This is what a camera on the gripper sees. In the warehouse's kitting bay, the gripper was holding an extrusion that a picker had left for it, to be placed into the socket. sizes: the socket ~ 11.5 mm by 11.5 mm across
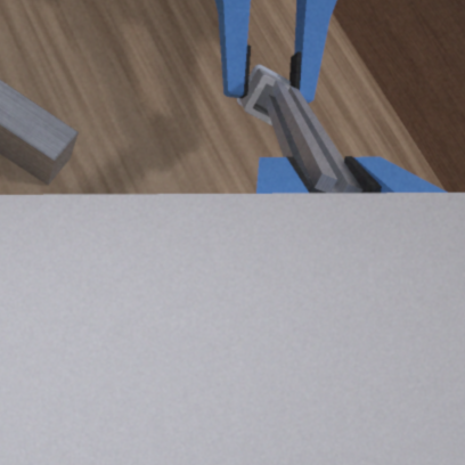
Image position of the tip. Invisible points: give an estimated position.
[281, 96]
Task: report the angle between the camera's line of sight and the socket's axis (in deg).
13
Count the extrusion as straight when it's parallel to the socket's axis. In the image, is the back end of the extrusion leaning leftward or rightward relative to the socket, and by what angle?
Leftward, 2°
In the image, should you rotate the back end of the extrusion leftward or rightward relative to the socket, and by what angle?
Rightward, 2°
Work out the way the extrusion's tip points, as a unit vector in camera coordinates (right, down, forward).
[0.01, -0.38, 0.92]
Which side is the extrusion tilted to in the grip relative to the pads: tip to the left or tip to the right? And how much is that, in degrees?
2° right
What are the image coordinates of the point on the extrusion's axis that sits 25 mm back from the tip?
[290, 114]
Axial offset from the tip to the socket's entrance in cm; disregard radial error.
Unclear from nearly end-on: probably 0.00 to 0.90 cm. A side view would help.
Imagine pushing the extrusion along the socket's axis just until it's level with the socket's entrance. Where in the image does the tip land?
[280, 94]
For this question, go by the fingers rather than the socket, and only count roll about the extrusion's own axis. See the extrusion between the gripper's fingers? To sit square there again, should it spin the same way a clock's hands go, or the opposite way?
It should spin the opposite way to a clock's hands, by 22°.
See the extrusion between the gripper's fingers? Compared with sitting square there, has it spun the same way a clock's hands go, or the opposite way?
It has spun the same way as a clock's hands, by 22°.
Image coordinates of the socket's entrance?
[271, 102]
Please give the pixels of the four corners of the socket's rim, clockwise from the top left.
[266, 83], [291, 96], [276, 121], [252, 108]
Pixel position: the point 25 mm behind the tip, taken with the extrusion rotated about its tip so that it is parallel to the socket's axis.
[292, 109]
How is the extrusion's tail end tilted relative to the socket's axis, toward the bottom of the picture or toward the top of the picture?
down
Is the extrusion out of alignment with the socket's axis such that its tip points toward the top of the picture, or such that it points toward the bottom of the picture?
up
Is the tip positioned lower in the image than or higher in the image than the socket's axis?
higher
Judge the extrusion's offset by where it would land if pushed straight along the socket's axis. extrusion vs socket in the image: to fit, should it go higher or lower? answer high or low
low
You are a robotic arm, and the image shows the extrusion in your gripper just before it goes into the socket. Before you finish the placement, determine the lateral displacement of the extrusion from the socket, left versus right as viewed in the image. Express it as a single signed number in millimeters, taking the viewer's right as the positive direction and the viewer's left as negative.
+3.5 mm
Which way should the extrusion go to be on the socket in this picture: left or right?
left
